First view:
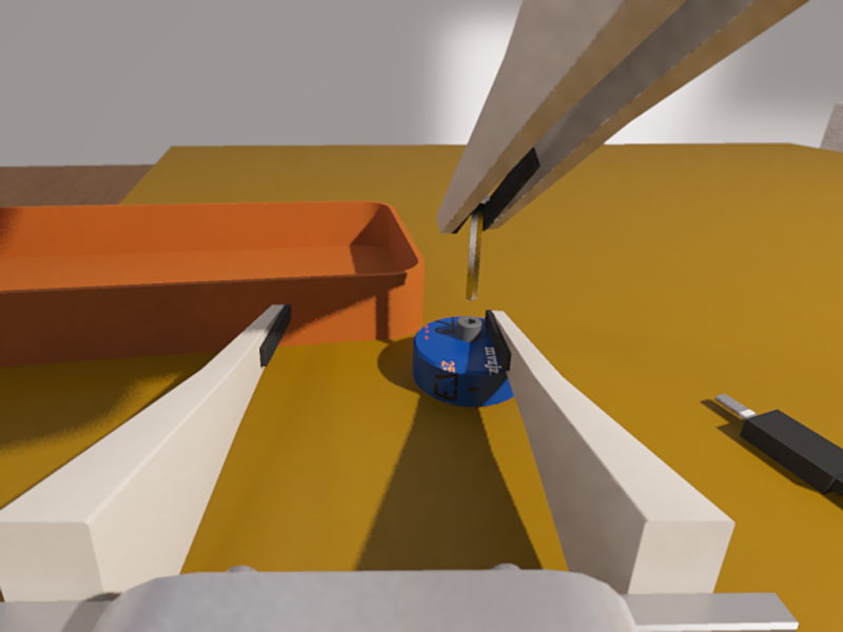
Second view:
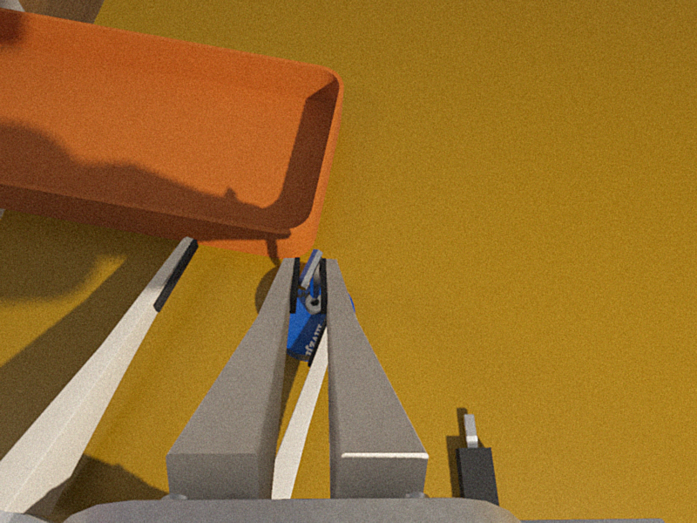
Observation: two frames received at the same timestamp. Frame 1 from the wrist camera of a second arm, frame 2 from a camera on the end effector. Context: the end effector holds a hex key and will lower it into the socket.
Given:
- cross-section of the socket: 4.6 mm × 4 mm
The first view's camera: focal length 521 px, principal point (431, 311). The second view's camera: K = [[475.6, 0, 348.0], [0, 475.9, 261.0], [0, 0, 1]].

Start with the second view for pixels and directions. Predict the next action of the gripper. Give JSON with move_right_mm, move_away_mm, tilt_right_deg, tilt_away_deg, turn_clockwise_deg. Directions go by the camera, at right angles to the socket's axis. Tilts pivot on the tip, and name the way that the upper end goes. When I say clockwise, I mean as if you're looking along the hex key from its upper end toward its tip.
{"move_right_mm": 0.0, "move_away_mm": 0.1, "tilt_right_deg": 0, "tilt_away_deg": 0, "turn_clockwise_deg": 0}
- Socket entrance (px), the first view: (469, 320)
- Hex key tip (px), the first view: (471, 298)
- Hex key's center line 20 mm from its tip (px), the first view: (475, 243)
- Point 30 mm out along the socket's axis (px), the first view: (475, 239)
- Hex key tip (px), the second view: (314, 294)
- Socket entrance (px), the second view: (314, 301)
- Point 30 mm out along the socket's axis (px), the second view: (315, 275)
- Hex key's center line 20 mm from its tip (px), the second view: (315, 277)
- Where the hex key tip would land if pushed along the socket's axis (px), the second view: (314, 301)
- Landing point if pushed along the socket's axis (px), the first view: (469, 320)
